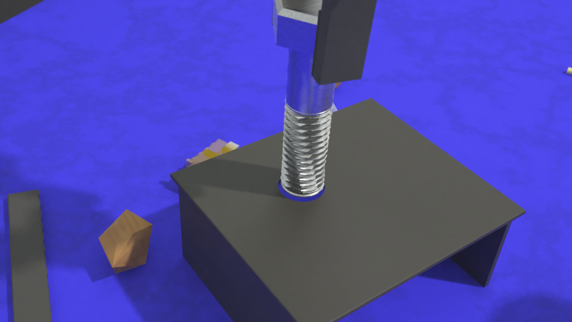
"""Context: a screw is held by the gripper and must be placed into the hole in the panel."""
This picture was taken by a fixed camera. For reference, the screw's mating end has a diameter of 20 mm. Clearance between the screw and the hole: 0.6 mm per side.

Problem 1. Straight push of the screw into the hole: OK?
Yes. It's lined up and straight, so slide it straight in.

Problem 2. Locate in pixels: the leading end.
[302, 183]

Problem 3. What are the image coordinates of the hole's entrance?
[301, 185]

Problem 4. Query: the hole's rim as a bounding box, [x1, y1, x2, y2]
[278, 171, 324, 201]

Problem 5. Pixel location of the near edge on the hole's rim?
[300, 201]

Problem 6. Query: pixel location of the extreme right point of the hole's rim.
[324, 188]

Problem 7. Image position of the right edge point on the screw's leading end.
[321, 185]

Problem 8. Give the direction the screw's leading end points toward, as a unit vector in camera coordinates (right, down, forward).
[-0.05, 0.78, 0.63]

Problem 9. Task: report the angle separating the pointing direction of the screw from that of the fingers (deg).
2°

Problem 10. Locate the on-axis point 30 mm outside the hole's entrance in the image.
[306, 132]

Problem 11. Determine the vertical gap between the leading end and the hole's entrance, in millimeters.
1 mm

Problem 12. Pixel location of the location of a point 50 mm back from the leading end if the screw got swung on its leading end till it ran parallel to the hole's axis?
[310, 90]

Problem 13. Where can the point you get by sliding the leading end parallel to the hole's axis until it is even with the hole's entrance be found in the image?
[301, 186]

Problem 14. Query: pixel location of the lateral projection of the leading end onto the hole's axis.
[301, 183]
